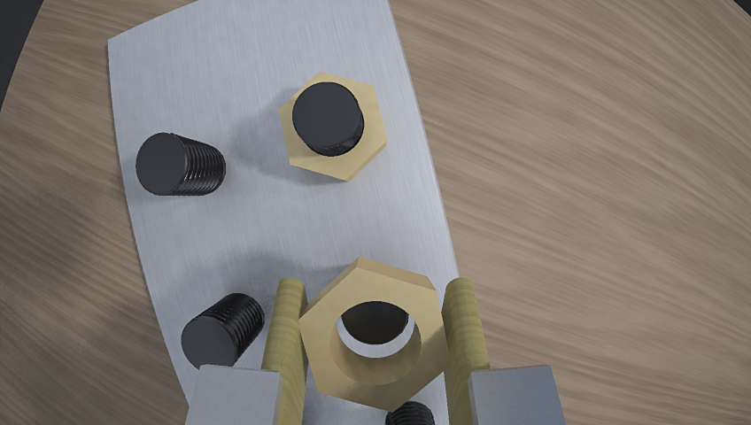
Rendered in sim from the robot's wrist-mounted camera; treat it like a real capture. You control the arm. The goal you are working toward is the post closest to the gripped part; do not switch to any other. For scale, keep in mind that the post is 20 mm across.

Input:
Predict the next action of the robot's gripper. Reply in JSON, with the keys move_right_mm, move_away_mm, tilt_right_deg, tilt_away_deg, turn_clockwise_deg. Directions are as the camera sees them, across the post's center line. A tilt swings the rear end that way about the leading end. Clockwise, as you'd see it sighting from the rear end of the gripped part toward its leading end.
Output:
{"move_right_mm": -0.2, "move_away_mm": -0.1, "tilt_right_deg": 0, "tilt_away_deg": 0, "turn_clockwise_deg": 0}
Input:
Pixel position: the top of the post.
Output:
[374, 314]
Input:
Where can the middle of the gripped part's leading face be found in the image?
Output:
[375, 322]
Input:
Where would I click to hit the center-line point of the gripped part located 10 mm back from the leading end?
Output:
[375, 334]
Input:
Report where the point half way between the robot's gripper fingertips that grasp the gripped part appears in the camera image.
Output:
[375, 304]
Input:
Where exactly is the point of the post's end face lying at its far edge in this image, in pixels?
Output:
[374, 343]
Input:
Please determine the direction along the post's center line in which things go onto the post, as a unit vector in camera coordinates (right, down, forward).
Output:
[0.00, -0.04, 1.00]
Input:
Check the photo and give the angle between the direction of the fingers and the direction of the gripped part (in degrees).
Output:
37
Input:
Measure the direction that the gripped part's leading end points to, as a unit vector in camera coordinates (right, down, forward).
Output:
[0.00, -0.04, 1.00]
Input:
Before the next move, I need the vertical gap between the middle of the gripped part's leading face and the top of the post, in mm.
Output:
6.9
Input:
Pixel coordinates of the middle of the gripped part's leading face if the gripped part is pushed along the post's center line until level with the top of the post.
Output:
[375, 314]
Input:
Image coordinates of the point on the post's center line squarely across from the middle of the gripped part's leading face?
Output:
[374, 321]
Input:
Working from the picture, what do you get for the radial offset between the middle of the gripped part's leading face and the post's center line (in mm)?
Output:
0.2
